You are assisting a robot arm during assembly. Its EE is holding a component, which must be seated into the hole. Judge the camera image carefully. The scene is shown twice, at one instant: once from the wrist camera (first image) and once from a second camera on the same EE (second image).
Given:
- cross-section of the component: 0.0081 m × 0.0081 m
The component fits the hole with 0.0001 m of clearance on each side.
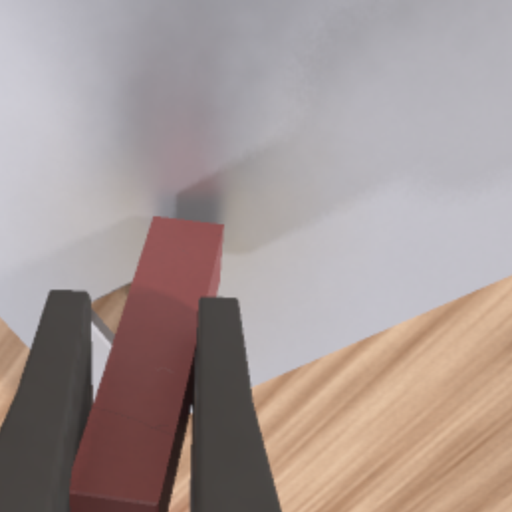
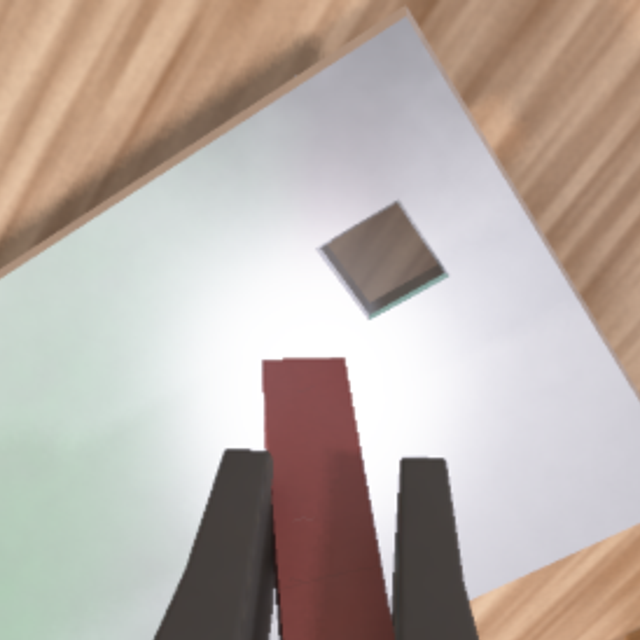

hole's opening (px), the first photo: [126, 319]
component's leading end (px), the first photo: [187, 248]
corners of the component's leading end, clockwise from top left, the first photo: [153, 214], [224, 223], [220, 280], [152, 271]
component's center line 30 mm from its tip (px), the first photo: [138, 429]
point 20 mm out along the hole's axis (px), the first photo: [110, 429]
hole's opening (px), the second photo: [383, 262]
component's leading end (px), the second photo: [303, 392]
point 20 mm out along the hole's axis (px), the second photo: [383, 381]
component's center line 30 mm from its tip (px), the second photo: [328, 592]
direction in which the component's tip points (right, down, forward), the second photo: [-0.12, -0.64, 0.76]
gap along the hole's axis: 2.5 mm
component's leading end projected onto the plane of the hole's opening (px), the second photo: [304, 378]
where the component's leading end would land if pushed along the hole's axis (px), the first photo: [188, 236]
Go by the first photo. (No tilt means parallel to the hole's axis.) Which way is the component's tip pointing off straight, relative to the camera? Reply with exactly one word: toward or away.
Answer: toward
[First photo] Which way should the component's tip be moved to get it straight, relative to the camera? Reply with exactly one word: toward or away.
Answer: away
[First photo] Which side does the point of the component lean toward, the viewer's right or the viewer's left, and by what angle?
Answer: The viewer's right, 6°
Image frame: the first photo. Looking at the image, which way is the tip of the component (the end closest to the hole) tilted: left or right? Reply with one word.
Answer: right
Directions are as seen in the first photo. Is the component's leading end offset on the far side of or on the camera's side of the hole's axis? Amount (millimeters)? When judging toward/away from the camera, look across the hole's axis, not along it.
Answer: camera's side, 13.5 mm
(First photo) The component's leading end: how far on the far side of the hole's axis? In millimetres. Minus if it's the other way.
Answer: -13.5
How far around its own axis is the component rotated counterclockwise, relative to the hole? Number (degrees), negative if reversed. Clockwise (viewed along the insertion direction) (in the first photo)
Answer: -35
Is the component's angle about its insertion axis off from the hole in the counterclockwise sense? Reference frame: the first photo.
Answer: No.
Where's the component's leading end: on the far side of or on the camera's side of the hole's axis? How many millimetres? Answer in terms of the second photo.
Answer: far side, 13.2 mm
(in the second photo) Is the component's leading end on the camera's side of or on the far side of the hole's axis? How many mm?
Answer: far side, 13.2 mm
